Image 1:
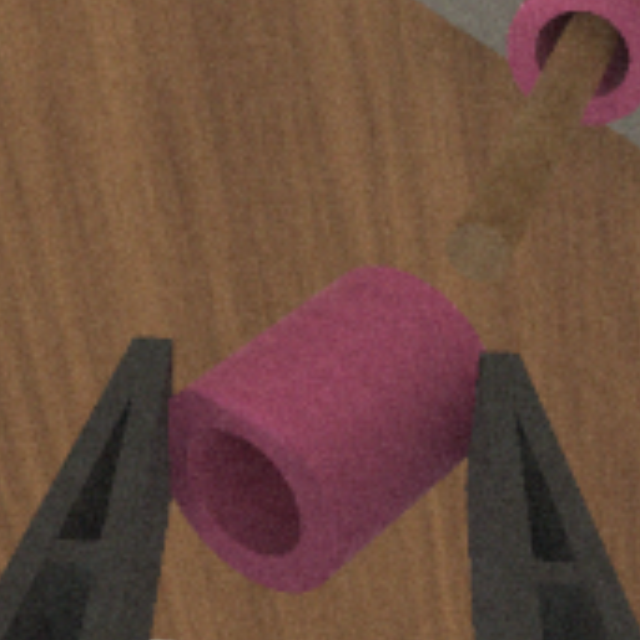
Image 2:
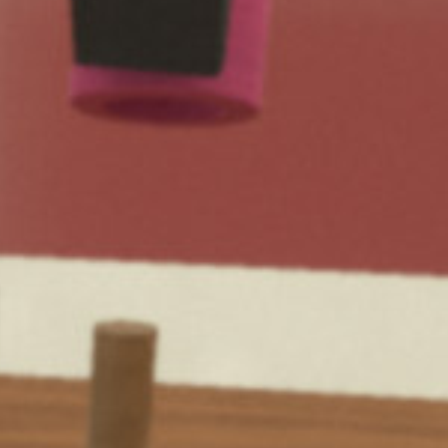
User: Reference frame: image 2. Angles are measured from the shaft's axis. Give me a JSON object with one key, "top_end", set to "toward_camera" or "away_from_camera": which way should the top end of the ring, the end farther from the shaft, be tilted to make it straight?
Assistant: {"top_end": "toward_camera"}
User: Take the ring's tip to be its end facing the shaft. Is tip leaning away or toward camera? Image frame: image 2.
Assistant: toward
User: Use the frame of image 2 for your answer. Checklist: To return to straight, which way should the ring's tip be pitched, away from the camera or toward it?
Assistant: The tip should be pitched 19.2° away from the camera.
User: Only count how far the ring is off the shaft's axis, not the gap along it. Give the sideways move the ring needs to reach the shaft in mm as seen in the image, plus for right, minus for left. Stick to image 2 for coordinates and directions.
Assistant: -2 mm
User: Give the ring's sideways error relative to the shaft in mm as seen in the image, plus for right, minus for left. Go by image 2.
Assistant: +2 mm
